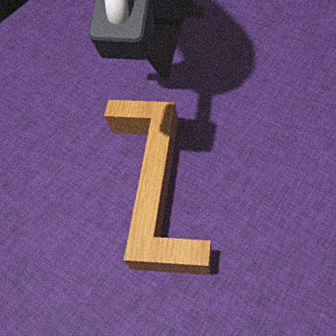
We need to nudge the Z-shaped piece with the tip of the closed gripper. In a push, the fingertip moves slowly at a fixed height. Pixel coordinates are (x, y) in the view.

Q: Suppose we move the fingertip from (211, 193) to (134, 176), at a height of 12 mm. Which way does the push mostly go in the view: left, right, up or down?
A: left

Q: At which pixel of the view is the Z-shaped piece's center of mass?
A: (154, 179)

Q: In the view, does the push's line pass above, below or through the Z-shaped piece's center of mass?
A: Through it

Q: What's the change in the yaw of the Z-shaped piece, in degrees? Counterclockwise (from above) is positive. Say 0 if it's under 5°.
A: 0
